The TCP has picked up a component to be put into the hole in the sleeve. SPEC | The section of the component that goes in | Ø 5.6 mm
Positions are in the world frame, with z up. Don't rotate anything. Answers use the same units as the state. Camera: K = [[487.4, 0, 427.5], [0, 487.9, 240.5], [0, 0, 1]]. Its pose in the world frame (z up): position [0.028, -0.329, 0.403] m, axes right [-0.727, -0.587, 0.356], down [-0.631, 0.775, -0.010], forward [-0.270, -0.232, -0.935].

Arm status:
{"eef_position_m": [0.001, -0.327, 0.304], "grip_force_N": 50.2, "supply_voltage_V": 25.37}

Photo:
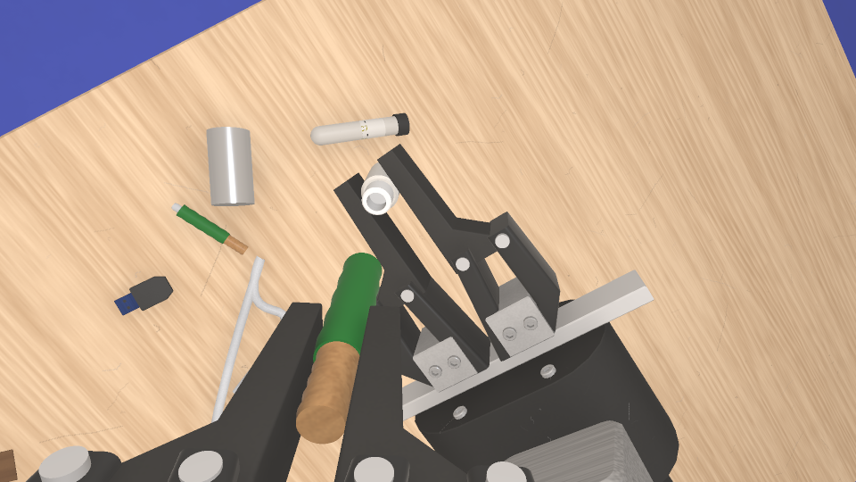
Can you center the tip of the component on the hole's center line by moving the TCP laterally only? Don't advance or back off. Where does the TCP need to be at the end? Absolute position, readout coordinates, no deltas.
[0.005, -0.329, 0.306]
